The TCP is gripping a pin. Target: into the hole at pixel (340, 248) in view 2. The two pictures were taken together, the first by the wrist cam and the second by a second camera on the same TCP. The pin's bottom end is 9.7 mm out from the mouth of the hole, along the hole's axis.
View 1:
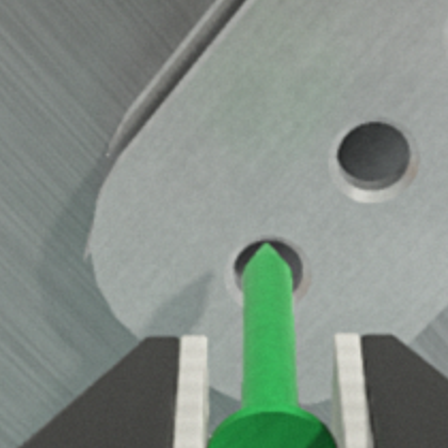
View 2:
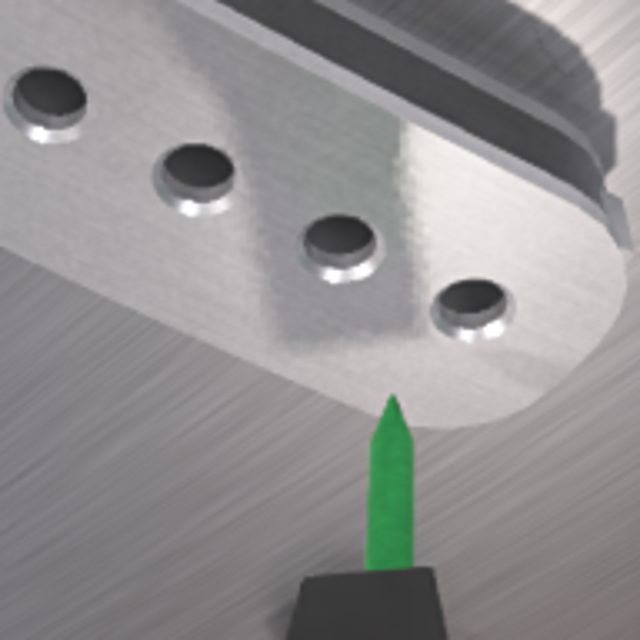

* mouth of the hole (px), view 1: (374,160)
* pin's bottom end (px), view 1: (266,246)
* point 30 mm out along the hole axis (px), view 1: (407,333)
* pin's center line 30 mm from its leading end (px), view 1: (271,441)
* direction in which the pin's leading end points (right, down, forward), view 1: [-0.01, -0.52, 0.85]
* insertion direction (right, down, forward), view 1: [-0.01, -0.56, 0.83]
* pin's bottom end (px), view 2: (392,396)
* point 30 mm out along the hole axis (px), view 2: (339,510)
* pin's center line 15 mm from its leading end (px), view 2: (390,529)
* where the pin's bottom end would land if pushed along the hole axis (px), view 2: (390,321)
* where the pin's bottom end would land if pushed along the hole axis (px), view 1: (264,197)

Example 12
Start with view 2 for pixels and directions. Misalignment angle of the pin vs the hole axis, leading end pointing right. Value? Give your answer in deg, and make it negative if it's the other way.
+2

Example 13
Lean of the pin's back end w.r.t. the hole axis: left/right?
left

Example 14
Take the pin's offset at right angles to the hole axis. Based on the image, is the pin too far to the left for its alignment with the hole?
No

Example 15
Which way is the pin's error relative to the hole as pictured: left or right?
Right

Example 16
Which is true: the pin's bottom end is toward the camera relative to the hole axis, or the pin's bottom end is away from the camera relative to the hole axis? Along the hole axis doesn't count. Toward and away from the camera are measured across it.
away
